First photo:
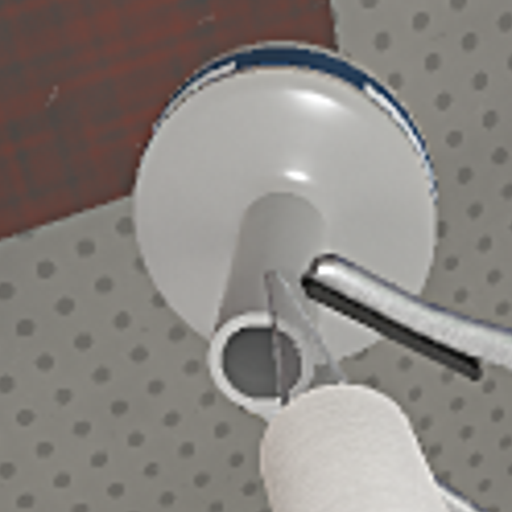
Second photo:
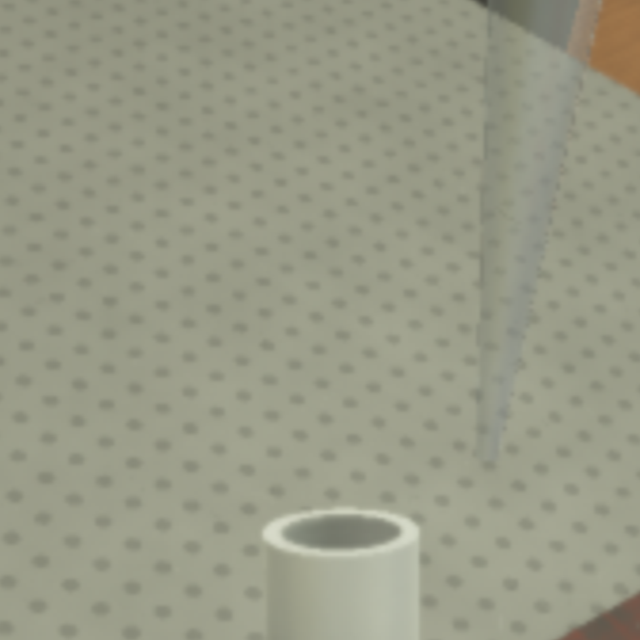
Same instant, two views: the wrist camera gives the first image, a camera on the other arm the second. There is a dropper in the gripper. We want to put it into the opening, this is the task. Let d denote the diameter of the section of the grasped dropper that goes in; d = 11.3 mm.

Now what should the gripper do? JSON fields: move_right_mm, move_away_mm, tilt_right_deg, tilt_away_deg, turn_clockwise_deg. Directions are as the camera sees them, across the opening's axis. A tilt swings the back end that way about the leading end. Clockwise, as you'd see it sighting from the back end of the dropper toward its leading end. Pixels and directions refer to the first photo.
{"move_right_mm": 0.5, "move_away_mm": 15.4, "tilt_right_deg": -12, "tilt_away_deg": 1, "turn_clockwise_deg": 0}
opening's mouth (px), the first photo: (261, 362)
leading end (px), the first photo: (273, 277)
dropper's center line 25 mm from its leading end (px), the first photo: (301, 353)
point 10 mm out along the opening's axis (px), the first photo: (256, 391)
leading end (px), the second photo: (486, 456)
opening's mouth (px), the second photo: (341, 531)
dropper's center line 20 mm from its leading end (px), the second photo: (511, 256)
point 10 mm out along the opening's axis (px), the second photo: (339, 429)
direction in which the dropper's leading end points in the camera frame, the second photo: [-0.08, 0.82, 0.57]
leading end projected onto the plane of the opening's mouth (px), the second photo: (485, 513)
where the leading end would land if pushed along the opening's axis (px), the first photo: (276, 262)
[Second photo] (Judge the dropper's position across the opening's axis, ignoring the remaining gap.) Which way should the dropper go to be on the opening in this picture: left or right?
left
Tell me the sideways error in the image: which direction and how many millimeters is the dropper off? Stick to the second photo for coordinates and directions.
Right, 14.1 mm
